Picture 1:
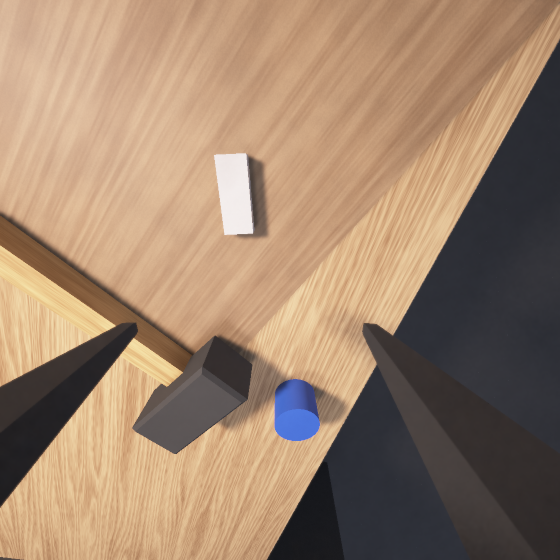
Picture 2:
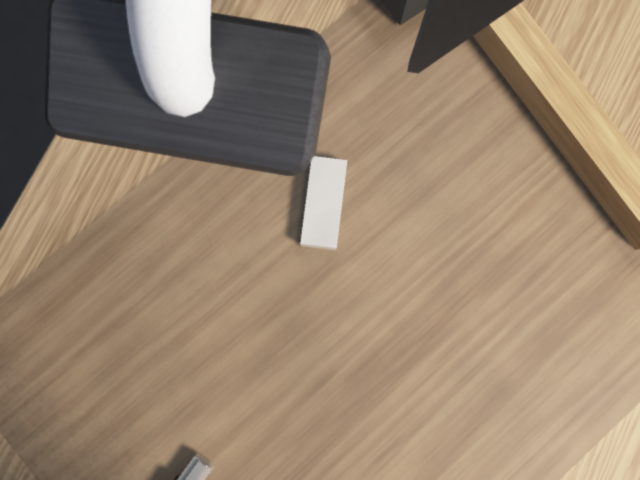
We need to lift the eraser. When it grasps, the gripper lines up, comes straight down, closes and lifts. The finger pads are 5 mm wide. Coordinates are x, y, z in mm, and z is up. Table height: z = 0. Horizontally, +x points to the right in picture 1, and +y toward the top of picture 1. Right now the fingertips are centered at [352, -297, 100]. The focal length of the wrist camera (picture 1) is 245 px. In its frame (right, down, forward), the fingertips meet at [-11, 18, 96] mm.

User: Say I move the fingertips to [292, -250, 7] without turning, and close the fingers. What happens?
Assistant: A finger hits the eraser on the way in.

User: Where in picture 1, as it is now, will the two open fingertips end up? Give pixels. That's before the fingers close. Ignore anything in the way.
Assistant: [105, 189] and [238, 190]

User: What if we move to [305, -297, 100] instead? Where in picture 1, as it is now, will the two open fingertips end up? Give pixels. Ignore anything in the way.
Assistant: [15, 327] and [244, 328]

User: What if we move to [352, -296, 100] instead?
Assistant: [136, 323] and [363, 324]
